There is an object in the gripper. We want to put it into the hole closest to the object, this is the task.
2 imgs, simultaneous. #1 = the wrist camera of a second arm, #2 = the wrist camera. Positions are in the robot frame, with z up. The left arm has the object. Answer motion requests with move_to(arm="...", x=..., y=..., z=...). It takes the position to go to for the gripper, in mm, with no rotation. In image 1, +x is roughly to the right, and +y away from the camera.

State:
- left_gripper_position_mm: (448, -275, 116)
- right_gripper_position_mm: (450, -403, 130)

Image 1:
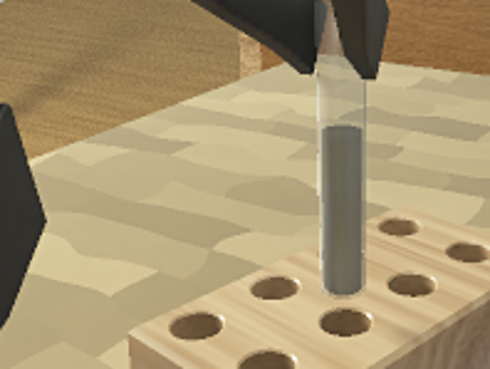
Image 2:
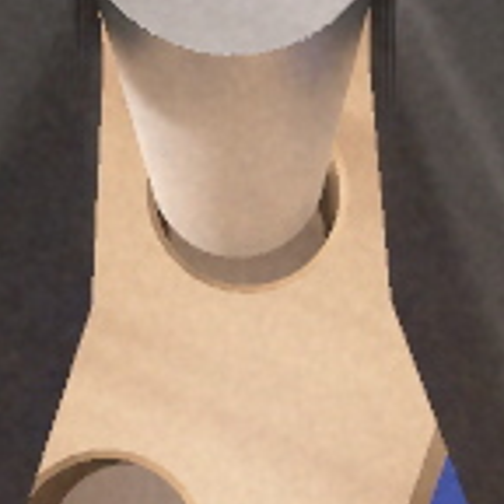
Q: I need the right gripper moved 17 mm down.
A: move_to(arm="right", x=450, y=-403, z=113)
